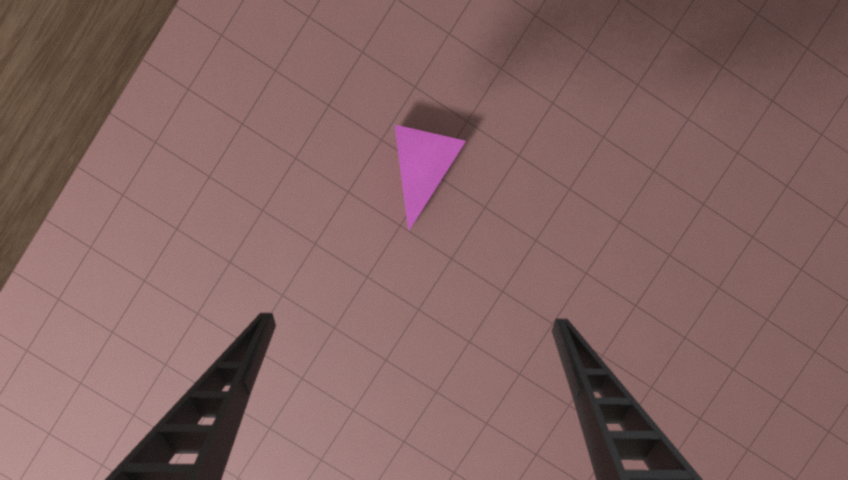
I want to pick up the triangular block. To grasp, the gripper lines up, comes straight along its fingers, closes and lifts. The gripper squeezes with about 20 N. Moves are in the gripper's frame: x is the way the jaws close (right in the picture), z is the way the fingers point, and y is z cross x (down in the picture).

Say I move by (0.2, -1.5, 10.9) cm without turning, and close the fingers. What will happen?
The fingers miss it, and close on air.
